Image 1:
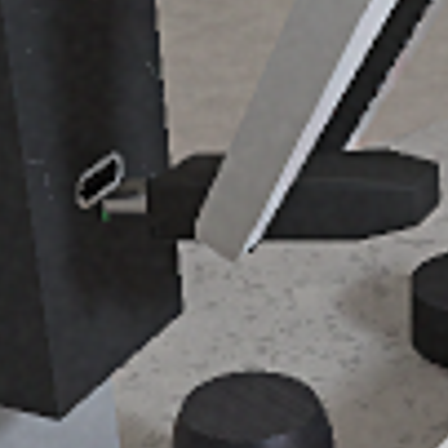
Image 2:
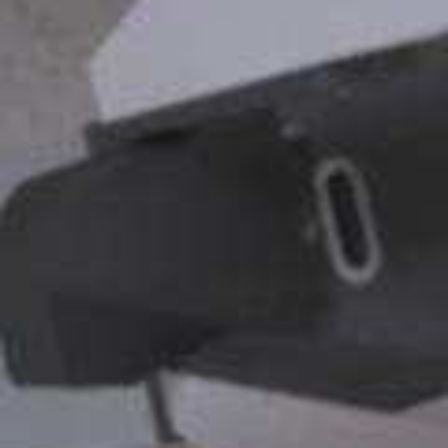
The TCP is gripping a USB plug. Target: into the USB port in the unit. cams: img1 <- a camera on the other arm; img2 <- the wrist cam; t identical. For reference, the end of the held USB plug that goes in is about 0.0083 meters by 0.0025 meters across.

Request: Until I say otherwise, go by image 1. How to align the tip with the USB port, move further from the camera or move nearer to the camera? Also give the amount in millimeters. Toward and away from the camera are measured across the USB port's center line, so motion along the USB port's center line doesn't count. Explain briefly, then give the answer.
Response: Image 1: tip at (116,196), USB port at (99,180)
Image 2: tip at (302,175), USB port at (347,220)
Let g be the gap along the axis, d the offset away from image 1's camera, and s the offset downward in image 1
s ≈ 1.7 mm
In image 1 it looks 2.3 mm out along the axis: 0.85 g + 0.53 d = 2.3
In image 2 it looks -4.3 mm across the axis (down is positive): 0.89 d - 0.46 s = -4.3
Solving: g = 5.2 mm, d = -4.0 mm
Final answer: further, 4.0 mm
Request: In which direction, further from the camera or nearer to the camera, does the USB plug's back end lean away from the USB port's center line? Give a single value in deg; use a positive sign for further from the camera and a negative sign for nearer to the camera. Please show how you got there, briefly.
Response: If it were straight, the USB plug would be seen about 59° from end-on
It's seen about 64° from end-on
Its back end leans 64 - 59 = 5° further from the camera, so its tip points nearer to the camera
Final answer: +5
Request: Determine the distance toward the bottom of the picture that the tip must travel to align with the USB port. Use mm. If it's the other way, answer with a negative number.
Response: -1.7
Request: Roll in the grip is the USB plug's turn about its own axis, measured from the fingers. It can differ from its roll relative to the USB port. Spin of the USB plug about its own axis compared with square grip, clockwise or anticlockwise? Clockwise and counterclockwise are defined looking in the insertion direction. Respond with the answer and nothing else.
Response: clockwise
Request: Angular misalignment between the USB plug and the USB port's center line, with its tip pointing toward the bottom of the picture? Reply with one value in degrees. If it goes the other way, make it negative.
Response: +8
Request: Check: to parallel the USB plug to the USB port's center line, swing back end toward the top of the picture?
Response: no
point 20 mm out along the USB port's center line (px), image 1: (245,200)
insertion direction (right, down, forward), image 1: [-0.78, -0.20, 0.60]
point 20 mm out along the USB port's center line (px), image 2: (195,256)
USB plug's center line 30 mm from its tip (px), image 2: (84,280)
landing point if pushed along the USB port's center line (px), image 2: (338,168)
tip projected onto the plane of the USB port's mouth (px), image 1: (80,191)
